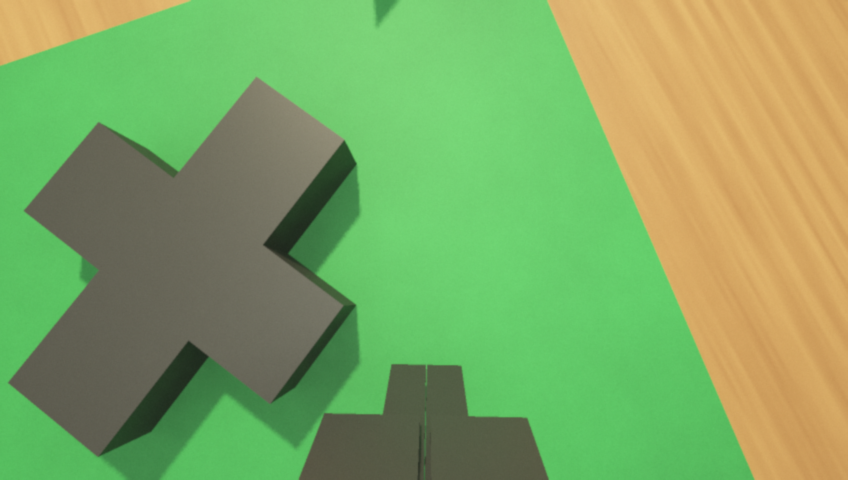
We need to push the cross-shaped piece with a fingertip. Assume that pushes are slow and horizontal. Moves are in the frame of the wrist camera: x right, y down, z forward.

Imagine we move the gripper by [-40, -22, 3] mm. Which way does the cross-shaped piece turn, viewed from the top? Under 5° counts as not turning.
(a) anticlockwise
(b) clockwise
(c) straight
c

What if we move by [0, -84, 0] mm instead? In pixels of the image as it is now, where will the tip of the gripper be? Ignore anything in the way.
[425, 77]

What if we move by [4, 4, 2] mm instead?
[441, 405]

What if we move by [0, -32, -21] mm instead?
[426, 279]

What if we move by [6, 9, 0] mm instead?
[450, 426]

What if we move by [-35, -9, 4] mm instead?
[300, 356]
